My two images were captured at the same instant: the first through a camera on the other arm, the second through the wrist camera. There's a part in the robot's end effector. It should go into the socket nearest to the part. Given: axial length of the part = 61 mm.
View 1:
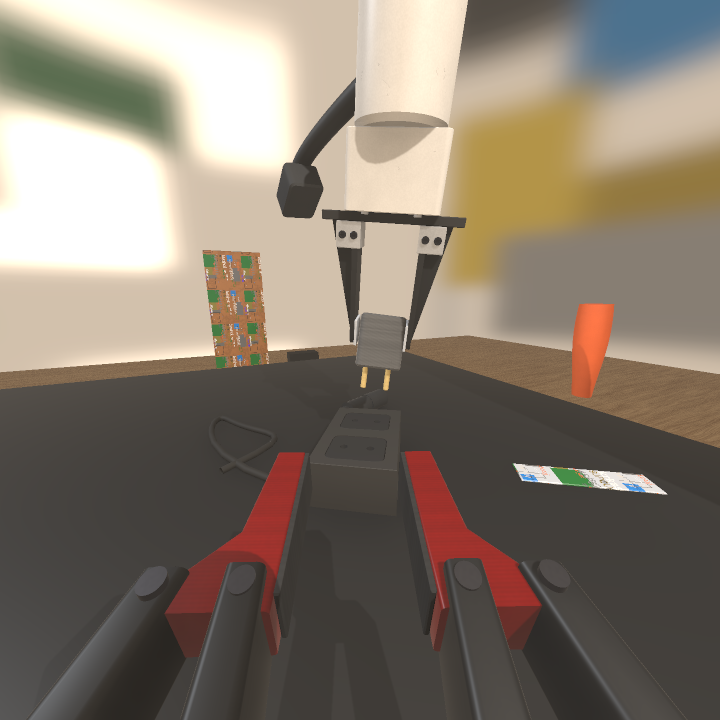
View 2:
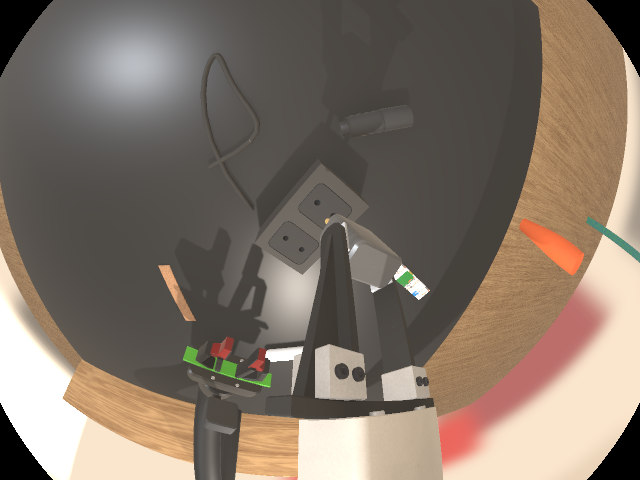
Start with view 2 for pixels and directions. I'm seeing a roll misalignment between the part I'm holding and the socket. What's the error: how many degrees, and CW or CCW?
10.4° CCW
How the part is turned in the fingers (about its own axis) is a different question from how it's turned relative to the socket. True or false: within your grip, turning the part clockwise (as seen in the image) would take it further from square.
False
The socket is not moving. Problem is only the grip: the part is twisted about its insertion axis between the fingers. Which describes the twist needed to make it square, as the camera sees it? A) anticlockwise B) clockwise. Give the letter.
B
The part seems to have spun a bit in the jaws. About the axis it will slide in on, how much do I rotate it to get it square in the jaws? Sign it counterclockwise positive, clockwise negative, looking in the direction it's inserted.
-10.4°
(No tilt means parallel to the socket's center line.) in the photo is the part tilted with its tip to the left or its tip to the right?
left
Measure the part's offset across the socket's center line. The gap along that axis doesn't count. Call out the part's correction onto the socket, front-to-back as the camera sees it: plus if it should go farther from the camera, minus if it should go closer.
-5.0 mm
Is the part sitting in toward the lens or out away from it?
out
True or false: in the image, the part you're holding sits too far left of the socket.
False
